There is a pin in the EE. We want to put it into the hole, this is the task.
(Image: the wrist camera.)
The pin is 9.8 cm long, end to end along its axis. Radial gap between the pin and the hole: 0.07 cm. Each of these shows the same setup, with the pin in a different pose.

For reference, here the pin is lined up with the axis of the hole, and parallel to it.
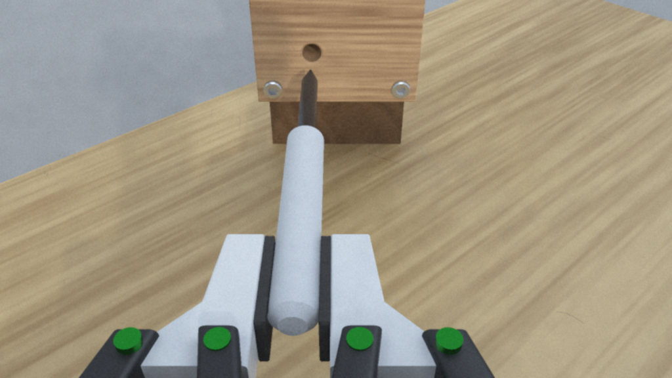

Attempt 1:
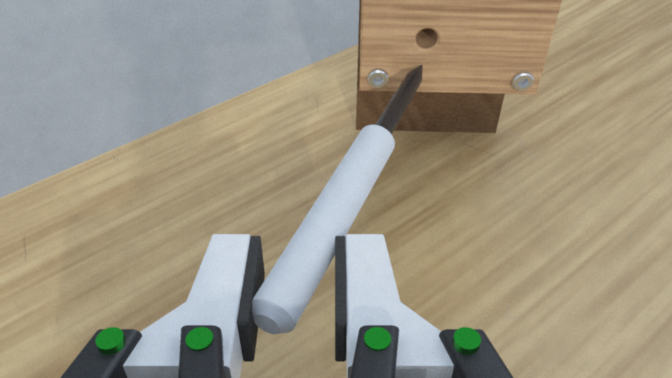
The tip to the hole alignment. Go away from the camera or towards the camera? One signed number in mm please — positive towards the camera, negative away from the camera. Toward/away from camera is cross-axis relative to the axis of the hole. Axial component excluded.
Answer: 8.2

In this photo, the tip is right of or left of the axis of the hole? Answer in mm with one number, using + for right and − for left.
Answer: -2.6

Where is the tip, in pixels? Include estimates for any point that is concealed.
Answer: [421, 65]

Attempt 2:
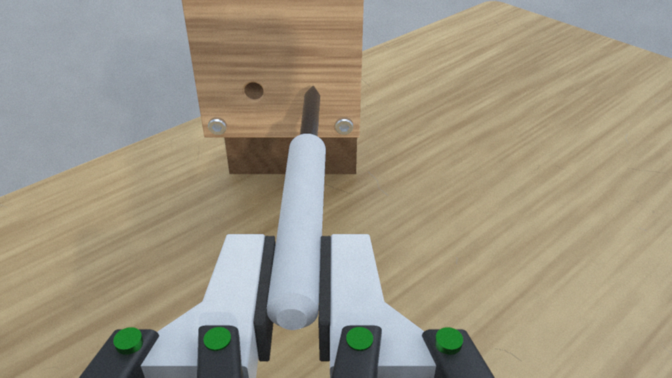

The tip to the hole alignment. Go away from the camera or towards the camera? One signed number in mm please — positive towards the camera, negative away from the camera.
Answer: -8.5

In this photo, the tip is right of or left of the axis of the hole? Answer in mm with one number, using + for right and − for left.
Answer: 18.8

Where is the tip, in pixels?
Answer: [313, 86]
